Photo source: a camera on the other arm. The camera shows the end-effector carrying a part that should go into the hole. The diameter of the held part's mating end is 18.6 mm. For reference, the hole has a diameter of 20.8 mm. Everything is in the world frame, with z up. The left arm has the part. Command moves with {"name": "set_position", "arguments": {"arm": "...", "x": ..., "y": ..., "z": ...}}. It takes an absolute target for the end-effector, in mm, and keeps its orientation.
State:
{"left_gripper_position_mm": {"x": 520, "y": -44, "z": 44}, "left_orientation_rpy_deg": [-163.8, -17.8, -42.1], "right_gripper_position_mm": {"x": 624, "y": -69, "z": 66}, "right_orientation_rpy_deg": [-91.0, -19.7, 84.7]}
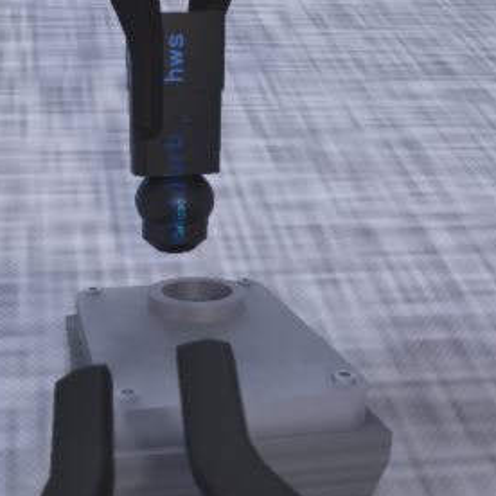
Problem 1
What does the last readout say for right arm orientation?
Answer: [-91.0, -19.7, 84.7]
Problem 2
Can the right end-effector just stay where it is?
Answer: {"name": "set_position", "arguments": {"arm": "right", "x": 624, "y": -69, "z": 66}}
